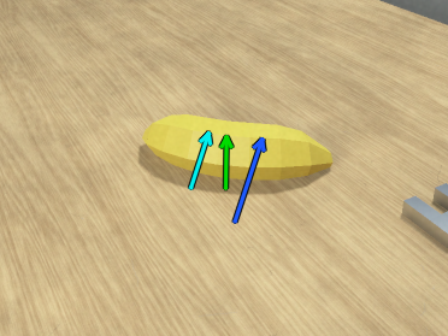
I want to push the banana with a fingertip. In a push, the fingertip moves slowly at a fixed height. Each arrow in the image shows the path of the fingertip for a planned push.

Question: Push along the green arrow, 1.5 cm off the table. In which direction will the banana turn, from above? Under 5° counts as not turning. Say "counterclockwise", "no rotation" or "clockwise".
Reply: no rotation
